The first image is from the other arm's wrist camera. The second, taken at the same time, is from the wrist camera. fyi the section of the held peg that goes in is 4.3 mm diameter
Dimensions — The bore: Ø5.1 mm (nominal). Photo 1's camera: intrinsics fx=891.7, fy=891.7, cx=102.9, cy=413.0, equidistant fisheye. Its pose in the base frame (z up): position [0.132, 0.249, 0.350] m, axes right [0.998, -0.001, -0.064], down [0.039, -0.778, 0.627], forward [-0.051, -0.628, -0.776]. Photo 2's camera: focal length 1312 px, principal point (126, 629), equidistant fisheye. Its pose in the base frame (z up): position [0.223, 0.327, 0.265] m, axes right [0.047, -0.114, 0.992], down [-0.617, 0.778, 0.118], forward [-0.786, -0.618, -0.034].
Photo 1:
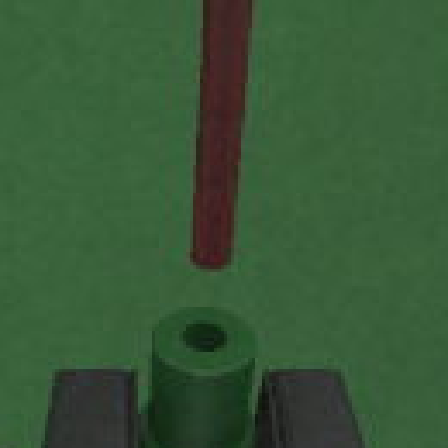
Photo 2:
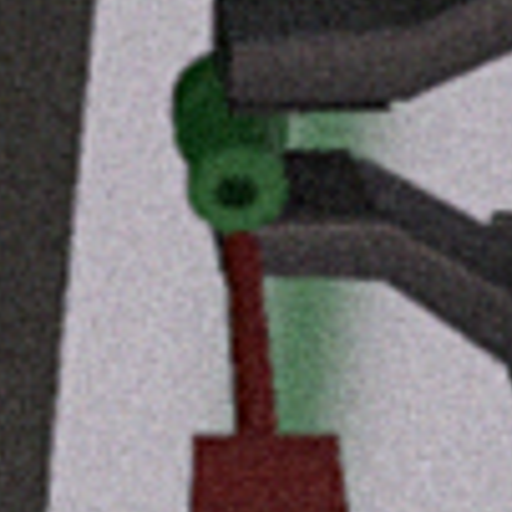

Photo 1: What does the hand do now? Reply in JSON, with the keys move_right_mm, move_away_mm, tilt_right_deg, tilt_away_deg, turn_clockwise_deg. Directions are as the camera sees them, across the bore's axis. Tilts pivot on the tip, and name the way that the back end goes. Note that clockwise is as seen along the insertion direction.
{"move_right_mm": 0.1, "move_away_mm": 0.0, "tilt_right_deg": 0, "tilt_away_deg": 0, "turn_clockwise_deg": 0}
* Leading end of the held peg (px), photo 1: (210, 259)
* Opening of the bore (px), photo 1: (204, 336)
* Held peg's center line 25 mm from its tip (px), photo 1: (226, 35)
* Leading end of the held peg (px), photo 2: (240, 244)
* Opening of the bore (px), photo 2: (236, 193)
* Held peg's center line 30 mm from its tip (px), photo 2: (255, 427)
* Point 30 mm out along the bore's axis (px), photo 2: (250, 354)
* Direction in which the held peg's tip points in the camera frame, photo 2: [0.01, -0.79, 0.62]
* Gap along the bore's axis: 11 mm
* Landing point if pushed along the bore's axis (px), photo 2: (236, 193)
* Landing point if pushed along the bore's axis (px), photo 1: (204, 336)
